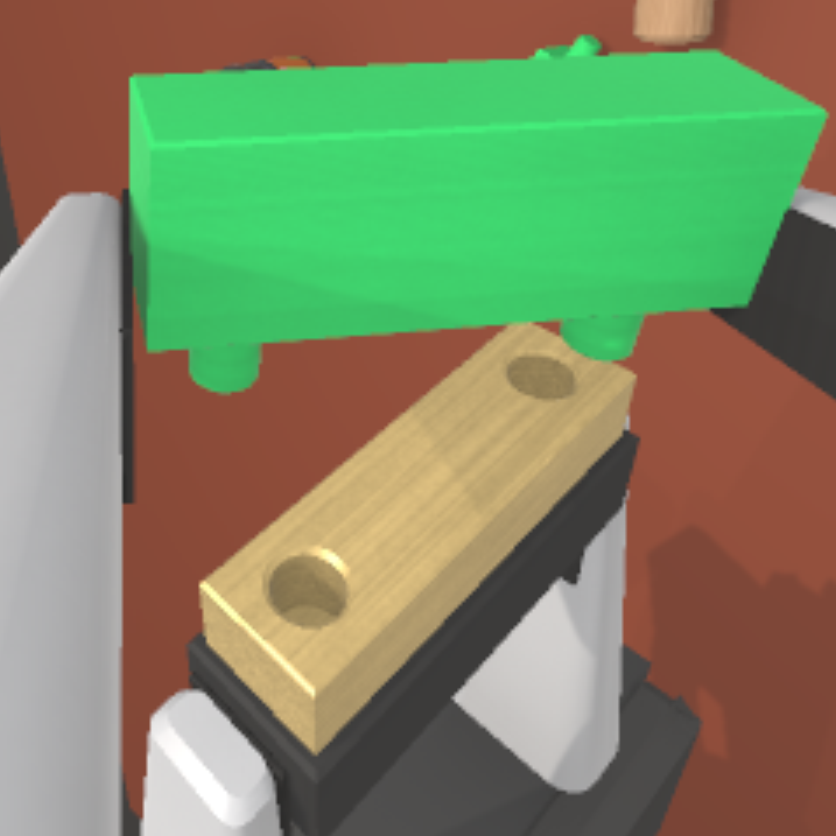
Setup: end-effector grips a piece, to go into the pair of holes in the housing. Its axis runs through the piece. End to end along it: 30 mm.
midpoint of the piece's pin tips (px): (413, 357)
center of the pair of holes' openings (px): (436, 468)

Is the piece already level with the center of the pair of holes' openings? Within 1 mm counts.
no
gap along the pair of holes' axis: 12.0 mm
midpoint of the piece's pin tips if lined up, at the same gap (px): (444, 385)
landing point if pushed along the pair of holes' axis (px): (408, 439)

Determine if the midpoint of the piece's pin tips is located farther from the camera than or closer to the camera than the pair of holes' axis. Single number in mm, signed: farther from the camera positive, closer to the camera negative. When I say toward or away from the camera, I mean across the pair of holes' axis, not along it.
+3.4

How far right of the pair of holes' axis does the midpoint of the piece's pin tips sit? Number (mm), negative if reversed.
-3.1

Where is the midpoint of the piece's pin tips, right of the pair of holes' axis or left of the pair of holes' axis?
left

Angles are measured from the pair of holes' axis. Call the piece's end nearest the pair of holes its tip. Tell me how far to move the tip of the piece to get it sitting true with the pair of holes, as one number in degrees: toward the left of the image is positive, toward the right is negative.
-6°

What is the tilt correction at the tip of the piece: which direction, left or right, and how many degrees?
Right, 6°

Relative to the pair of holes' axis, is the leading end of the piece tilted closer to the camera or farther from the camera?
closer

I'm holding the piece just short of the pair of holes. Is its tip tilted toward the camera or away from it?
Toward the camera.

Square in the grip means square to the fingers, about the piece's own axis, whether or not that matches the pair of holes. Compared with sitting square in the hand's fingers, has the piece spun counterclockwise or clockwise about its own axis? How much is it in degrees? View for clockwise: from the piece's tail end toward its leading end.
counterclockwise, 6 degrees

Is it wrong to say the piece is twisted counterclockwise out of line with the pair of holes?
Yes

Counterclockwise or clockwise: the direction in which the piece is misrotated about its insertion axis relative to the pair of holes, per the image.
clockwise
